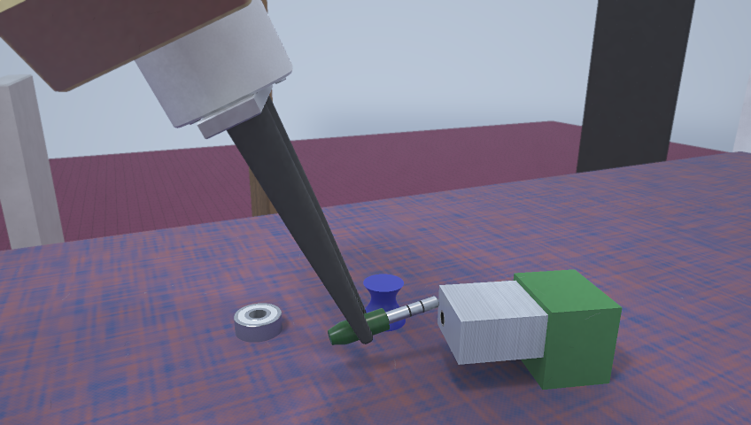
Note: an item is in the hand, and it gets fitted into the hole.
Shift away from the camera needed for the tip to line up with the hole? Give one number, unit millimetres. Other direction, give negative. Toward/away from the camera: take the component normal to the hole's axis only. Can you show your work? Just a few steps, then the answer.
Tip at [437, 301], hole at [442, 318]
Gap along the axis ≈ 1.8 mm
Pushed straight in, it lands at [440, 301]
Its miss has a component of 0.3 px farther from the camera
Scale that way ≈ 0.48 px/mm
Offset = 0.3 / 0.48 = 0.6 mm
Answer: -0.6

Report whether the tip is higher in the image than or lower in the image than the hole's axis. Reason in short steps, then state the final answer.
Tip at [437, 301], hole at [442, 318]
Gap along the axis ≈ 1.8 mm
Pushed straight in, it lands at [440, 301]
Its miss has a component of 17.2 px up in the image
Scale that way ≈ 1.92 px/mm
Offset = 17.2 / 1.92 = 9.0 mm
Answer: higher

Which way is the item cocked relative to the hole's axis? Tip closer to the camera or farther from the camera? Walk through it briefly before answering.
If it were straight, the item would be seen about 76° from end-on
It's seen about 71° from end-on
Its rear end leans 76 - 71 = 5° closer to the camera, so its tip points farther from the camera
Answer: farther
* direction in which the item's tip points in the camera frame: [0.93, -0.26, 0.27]
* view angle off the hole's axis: 75°
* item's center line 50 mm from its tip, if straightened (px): [343, 307]
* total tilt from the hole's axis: 15°
